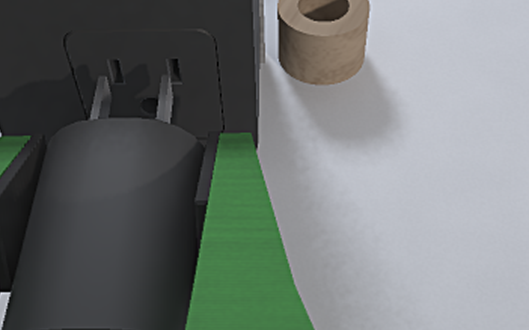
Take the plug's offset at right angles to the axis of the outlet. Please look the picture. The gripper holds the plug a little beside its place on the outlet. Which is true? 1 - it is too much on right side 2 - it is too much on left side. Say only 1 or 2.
2
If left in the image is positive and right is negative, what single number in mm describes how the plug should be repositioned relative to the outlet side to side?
-1 mm
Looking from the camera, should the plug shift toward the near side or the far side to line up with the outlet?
Far side
